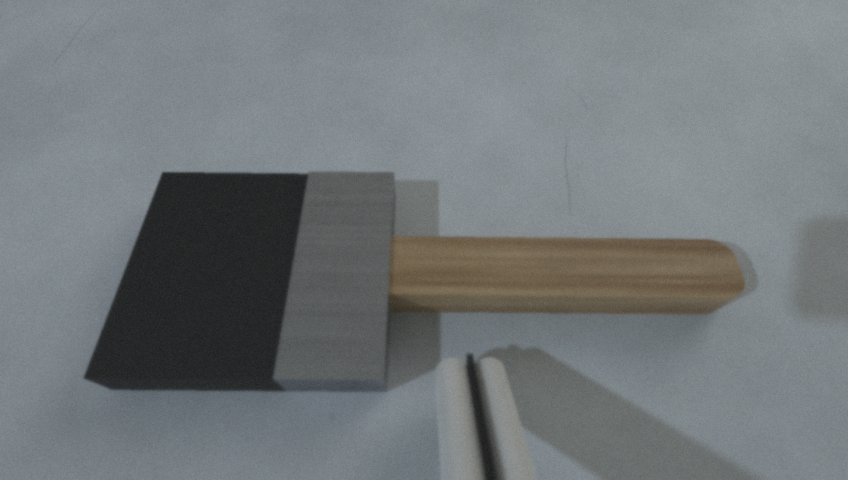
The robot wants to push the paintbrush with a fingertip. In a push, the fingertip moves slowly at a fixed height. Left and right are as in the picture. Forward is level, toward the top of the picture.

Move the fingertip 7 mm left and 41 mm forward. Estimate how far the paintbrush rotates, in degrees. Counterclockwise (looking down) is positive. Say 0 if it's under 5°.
19

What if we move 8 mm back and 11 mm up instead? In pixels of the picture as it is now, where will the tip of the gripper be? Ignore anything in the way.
(475, 393)
